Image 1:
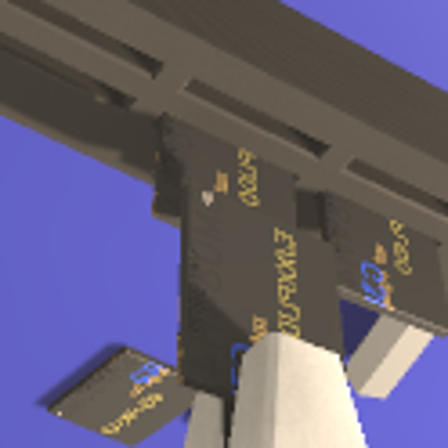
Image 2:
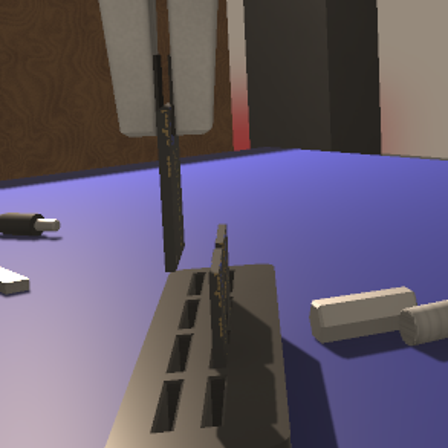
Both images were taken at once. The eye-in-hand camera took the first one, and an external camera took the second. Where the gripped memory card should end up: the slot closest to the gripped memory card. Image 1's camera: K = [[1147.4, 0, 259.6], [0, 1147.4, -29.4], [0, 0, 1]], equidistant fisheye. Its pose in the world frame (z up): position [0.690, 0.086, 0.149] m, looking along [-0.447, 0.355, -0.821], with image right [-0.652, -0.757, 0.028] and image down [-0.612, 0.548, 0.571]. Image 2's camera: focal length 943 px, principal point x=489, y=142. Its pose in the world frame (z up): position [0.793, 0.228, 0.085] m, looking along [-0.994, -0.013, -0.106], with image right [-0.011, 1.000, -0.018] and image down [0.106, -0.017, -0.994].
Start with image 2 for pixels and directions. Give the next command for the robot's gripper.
It's lined up and straight, so guide it straight in.
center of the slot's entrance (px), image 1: x=256, y=120
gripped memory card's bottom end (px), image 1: x=259, y=217
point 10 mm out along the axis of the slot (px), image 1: x=258, y=166
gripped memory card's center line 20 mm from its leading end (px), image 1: x=264, y=332
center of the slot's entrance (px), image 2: x=180, y=352
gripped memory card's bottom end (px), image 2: x=175, y=259
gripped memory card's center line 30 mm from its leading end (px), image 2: x=167, y=116
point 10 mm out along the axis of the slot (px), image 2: x=178, y=306
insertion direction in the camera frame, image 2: [0.02, 0.99, 0.11]
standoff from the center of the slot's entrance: 20 mm
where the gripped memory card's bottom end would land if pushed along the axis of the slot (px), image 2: x=180, y=352
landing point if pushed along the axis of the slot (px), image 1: x=256, y=119
